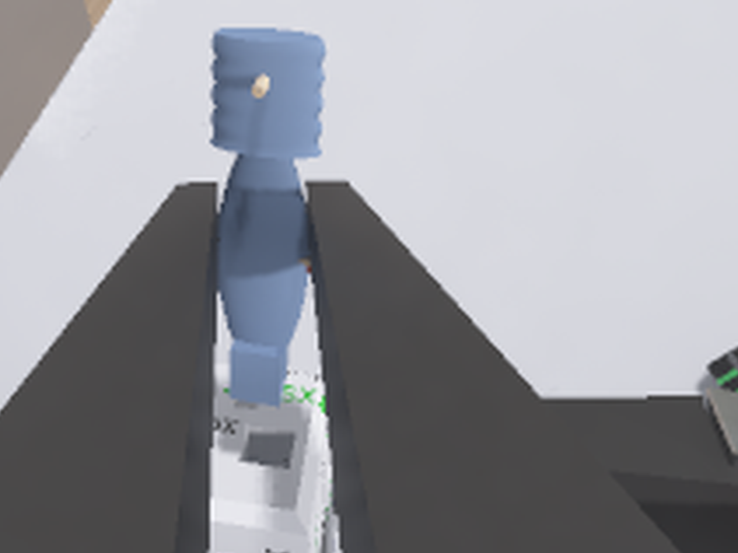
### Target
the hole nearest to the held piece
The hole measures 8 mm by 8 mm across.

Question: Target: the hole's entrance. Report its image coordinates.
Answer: [267, 446]

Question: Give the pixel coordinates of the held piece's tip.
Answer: [258, 386]

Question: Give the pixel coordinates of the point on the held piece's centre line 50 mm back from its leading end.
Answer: [266, 83]

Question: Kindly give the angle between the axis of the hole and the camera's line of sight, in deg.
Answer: 48°

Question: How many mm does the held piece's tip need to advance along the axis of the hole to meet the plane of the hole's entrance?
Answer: 12 mm

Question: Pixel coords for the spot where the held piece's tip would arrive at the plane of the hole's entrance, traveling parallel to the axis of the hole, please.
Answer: [261, 450]

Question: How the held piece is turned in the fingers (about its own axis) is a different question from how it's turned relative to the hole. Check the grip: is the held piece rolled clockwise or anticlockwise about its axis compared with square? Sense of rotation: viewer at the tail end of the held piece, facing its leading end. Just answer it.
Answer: Clockwise

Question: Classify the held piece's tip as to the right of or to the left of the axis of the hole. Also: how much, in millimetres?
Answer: Left, 1 mm

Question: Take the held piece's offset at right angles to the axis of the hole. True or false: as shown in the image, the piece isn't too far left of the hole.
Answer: False

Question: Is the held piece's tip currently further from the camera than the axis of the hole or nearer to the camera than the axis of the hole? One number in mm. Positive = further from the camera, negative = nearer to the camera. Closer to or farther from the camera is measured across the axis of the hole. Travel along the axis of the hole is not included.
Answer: -1

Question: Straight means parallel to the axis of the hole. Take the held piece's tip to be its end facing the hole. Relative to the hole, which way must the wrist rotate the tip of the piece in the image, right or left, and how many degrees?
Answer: Right, 3 degrees

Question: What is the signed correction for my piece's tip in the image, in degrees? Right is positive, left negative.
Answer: 3°

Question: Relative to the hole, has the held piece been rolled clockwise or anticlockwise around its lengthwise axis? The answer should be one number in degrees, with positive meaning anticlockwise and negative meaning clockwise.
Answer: 0

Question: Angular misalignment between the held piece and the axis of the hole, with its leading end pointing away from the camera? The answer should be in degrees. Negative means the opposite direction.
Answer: 1
